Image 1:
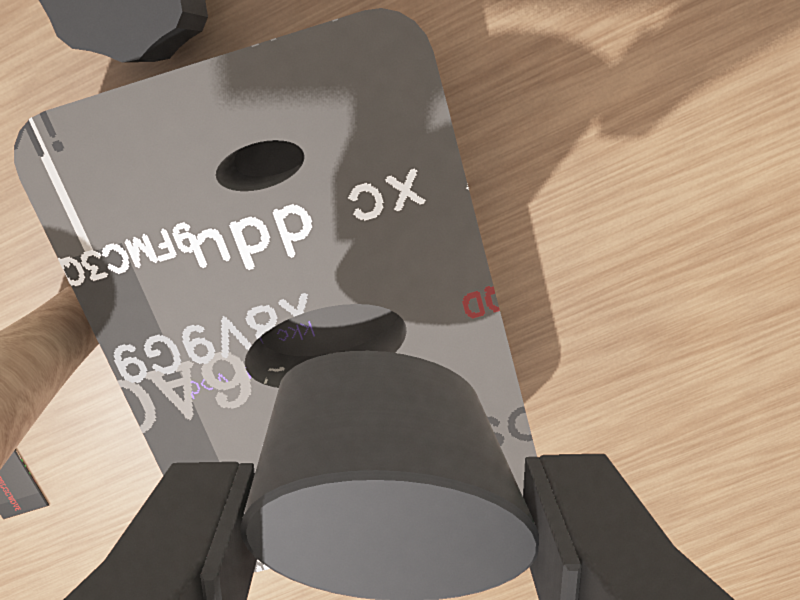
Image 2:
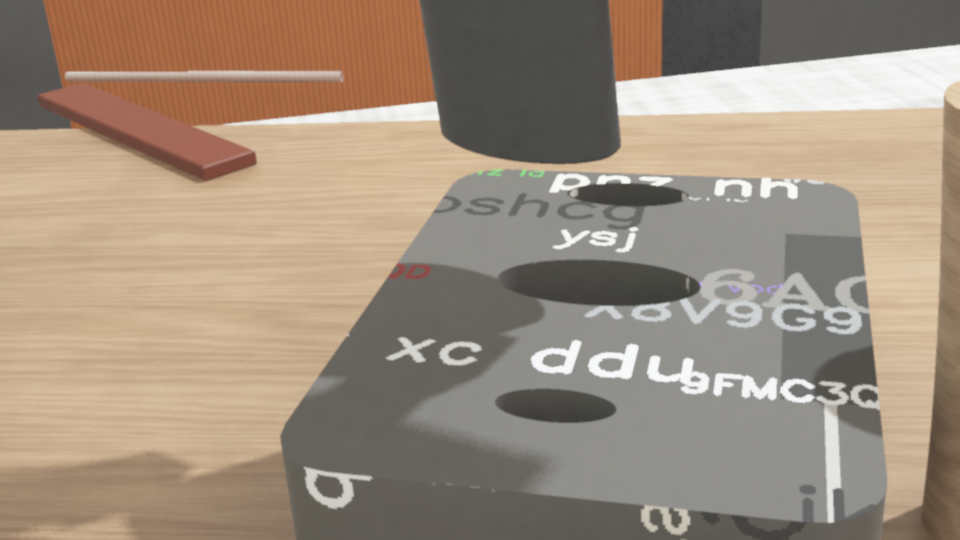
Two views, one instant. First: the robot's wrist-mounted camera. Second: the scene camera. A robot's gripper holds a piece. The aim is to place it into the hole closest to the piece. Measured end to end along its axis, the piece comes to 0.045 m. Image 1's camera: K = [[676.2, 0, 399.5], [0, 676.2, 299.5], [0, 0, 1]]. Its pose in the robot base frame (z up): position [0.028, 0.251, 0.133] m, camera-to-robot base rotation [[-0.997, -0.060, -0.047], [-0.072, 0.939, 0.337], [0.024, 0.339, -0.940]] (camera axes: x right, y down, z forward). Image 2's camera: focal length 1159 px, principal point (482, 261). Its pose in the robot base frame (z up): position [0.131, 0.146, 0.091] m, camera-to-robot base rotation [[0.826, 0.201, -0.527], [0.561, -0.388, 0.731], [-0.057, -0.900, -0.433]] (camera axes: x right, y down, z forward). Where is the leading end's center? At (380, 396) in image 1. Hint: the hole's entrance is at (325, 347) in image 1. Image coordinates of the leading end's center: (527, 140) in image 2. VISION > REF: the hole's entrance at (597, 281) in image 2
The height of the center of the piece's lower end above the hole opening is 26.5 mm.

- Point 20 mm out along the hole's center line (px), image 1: (317, 388)
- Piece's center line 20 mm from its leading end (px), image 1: (384, 446)
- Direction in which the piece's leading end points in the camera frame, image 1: [-0.07, -0.26, 0.96]
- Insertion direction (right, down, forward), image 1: [-0.02, -0.34, 0.94]
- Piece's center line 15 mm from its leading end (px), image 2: (517, 60)
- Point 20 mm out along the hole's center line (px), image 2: (595, 180)
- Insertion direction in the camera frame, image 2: [0.06, 0.90, 0.43]
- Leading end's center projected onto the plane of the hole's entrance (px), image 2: (533, 273)
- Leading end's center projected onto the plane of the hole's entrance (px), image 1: (380, 340)

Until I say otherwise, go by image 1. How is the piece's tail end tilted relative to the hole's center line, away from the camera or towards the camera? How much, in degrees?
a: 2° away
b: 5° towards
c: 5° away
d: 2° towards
b

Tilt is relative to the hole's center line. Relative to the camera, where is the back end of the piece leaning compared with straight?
Toward the camera

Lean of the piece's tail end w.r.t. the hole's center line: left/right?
Right

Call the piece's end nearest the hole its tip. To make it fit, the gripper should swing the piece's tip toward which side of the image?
Right

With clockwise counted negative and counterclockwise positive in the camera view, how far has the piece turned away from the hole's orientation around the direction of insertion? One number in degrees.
-24°

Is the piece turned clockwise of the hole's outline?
Yes.

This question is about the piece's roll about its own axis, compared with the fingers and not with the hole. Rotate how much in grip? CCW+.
+8°

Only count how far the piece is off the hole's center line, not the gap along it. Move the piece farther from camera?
Yes

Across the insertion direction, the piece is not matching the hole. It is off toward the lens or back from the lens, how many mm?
Toward the lens, 3.1 mm.

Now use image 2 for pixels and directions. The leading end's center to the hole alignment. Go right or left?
Right

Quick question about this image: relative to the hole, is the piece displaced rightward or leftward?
It's displaced leftward.

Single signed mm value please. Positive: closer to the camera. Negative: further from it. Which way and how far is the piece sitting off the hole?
-4.2

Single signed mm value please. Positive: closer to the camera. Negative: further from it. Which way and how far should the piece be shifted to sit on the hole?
4.2
